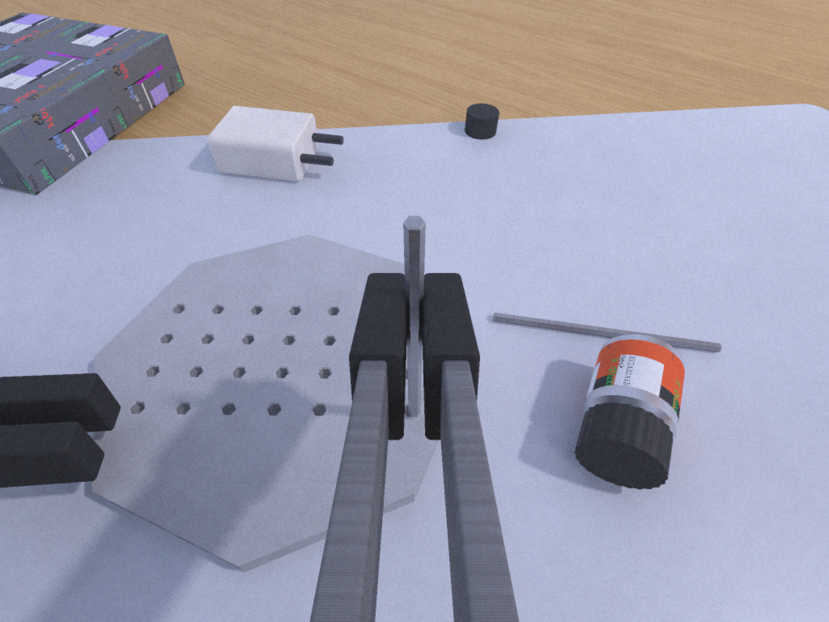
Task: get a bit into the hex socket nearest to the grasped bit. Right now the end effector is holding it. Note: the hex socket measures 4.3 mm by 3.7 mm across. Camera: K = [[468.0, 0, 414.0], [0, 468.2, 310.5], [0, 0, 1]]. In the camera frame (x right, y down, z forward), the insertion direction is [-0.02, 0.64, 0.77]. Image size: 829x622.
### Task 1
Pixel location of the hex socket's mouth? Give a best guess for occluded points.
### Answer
(409, 410)
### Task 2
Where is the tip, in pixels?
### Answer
(414, 412)
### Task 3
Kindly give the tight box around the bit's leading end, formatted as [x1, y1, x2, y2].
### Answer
[408, 407, 420, 417]
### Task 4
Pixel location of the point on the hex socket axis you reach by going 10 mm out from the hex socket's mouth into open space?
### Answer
(410, 393)
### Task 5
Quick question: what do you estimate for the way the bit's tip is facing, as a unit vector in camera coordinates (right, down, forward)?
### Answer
[0.00, 0.55, 0.83]
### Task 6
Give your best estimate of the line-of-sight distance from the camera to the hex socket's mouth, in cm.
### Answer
14.6 cm
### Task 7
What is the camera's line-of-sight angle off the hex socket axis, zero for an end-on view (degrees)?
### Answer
27.8°
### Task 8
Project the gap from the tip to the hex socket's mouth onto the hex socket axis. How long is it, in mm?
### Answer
1.8 mm
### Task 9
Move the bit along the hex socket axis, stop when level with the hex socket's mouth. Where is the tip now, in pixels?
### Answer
(414, 415)
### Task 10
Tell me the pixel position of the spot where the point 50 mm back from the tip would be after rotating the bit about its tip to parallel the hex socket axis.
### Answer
(419, 304)
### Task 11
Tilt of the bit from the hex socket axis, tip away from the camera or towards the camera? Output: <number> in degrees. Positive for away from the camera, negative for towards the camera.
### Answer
+6.3
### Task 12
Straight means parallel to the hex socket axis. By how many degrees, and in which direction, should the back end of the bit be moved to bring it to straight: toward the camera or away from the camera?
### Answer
6.3°, away from the camera
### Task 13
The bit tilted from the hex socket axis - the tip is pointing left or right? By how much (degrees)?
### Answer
Right, 1.1°
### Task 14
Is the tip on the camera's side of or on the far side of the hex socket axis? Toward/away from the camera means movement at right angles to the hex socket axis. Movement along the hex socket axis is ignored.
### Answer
Camera's side
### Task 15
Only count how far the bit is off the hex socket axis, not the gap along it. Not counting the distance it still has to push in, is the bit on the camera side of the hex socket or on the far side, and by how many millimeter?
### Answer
On the camera side, 1.6 mm.
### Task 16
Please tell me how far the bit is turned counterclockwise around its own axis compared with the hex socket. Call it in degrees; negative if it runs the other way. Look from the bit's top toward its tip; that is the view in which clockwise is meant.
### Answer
0.0
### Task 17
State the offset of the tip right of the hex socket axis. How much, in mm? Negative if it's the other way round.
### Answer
+1.5
